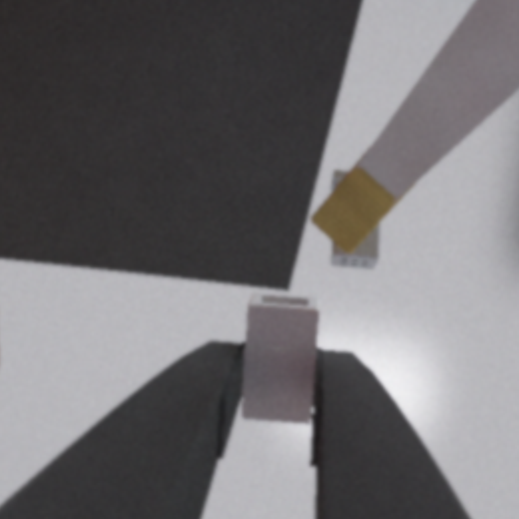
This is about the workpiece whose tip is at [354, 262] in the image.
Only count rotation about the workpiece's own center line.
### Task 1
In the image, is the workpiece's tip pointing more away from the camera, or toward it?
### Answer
toward
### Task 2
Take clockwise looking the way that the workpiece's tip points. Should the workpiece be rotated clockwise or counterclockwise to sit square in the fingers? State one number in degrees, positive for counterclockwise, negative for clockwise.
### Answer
-32
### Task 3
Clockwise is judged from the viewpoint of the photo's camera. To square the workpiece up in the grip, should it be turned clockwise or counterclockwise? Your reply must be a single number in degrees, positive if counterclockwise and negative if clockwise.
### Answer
32
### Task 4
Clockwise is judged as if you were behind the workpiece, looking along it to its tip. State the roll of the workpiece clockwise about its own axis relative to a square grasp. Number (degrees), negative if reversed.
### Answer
-32
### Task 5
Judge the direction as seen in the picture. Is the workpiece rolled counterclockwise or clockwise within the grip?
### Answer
clockwise
